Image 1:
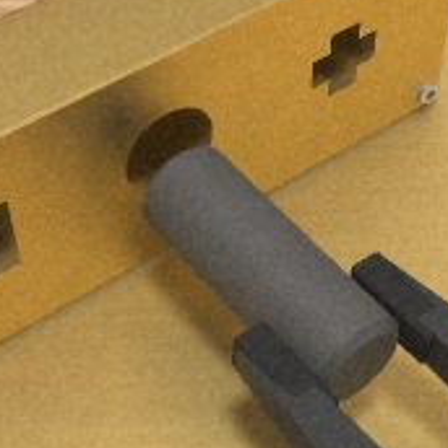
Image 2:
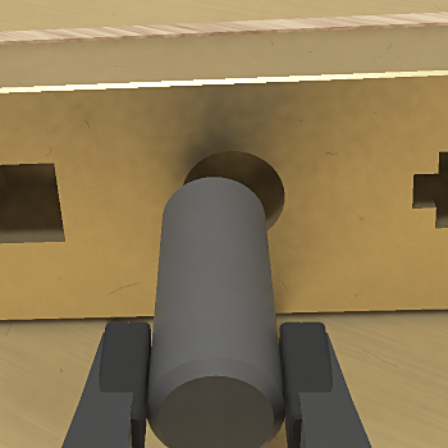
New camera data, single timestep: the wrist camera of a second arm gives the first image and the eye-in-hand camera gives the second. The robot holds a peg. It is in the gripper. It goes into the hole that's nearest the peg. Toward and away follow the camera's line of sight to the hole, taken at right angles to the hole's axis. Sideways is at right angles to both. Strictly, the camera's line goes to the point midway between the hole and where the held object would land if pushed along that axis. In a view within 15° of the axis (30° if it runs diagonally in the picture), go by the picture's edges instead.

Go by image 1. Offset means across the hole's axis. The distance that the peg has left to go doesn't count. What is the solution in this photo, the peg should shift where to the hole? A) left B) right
B
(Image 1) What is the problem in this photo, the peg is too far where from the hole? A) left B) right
A
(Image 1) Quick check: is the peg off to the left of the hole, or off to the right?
It's off to the left.
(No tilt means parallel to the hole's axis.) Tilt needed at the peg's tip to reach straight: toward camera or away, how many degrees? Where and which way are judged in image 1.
Away, 2.8°
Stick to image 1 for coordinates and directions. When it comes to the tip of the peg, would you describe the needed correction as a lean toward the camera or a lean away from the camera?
Away
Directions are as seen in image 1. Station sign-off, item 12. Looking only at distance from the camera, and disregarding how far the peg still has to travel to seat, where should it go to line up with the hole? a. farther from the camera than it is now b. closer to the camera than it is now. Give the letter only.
a
